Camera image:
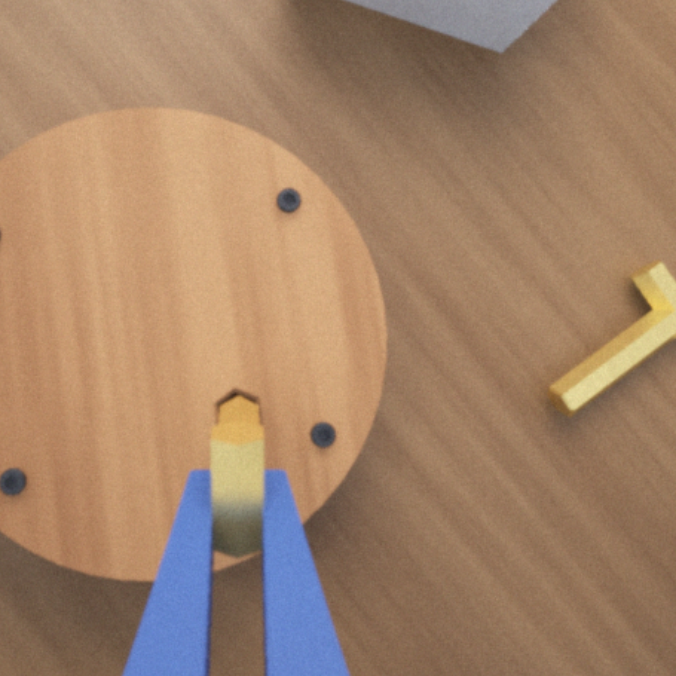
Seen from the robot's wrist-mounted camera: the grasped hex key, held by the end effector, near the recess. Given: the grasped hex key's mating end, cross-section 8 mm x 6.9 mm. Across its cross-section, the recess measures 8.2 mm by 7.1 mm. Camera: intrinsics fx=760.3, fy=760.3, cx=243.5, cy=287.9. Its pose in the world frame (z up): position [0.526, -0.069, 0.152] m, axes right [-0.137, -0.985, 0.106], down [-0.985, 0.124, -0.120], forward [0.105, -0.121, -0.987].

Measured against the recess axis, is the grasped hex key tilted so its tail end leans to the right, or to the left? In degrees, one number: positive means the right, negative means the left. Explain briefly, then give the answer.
Leading end at (239, 415)
30 mm back along its center line: (237, 497)
If it were straight, that would be at (260, 424)
The difference has a component of 20.6 px to the left
At about 6.91 px/mm, that's 20.6 / 6.91 = 3.0 mm
Its tail end leans asin(3.0 / 30) = 6° that way, so its leading end points to the right
=> -6

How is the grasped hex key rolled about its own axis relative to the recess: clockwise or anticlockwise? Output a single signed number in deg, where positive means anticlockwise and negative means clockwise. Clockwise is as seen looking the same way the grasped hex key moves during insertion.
-7

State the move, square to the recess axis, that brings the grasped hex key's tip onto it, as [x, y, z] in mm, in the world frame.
[0.0, 0.0, 0.0]

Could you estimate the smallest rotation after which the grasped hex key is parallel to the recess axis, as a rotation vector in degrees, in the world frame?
[9, 19, 0]

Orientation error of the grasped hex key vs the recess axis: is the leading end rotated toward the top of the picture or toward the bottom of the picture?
Up

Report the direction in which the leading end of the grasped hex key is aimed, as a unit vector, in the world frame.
[0.33, -0.15, -0.93]

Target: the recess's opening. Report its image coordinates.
(238, 414)

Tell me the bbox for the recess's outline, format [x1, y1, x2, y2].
[218, 393, 258, 436]

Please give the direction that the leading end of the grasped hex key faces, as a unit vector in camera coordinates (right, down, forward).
[0.00, -0.23, 0.97]
